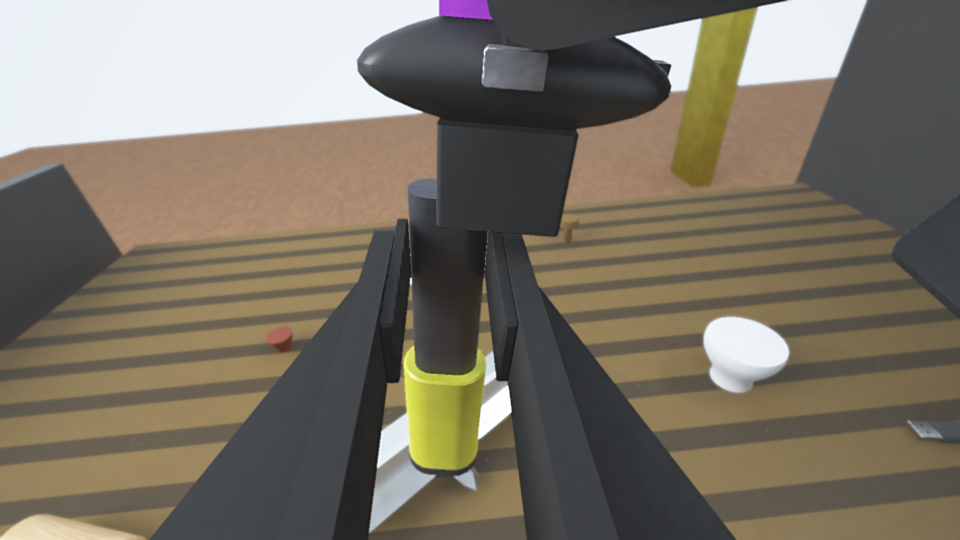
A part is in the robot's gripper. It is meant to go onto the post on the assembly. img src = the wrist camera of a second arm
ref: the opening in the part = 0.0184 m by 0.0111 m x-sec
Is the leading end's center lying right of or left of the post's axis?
Right
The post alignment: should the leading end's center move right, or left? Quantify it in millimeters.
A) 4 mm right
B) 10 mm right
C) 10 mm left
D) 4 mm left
C
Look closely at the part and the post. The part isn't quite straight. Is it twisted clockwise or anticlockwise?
clockwise
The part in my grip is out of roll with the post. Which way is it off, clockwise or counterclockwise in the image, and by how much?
Clockwise, by 2°.
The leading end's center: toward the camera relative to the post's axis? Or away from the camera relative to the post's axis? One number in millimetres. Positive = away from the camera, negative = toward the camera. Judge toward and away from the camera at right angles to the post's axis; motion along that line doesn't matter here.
-11
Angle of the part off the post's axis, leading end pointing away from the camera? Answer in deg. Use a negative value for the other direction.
0
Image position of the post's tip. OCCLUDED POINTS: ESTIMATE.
[449, 189]
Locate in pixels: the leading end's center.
[498, 214]
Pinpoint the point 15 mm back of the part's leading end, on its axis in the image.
[506, 135]
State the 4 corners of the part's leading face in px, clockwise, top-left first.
[446, 193], [551, 202], [558, 238], [435, 227]
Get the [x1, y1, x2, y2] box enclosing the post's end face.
[407, 178, 490, 201]
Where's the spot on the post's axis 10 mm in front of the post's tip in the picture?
[450, 142]
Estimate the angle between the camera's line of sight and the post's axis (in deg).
66
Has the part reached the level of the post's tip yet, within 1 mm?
Yes
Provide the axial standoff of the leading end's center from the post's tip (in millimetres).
0
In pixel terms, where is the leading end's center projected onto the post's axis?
[449, 188]
